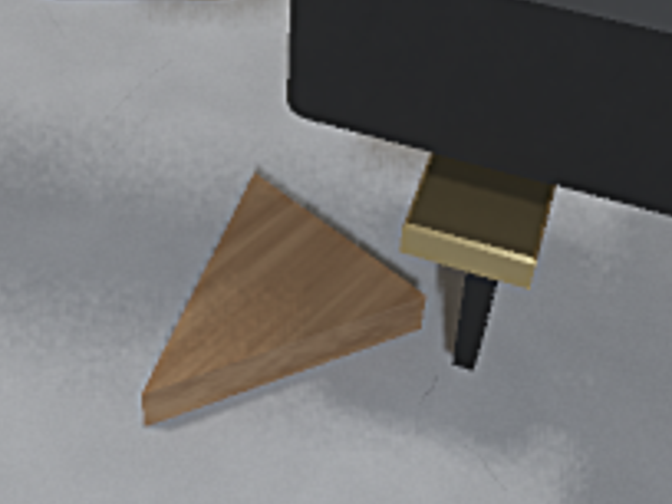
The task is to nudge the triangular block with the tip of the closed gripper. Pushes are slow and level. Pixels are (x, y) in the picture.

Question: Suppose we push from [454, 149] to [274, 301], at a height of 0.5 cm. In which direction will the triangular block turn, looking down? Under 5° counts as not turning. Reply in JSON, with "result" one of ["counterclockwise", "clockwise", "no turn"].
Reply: {"result": "no turn"}
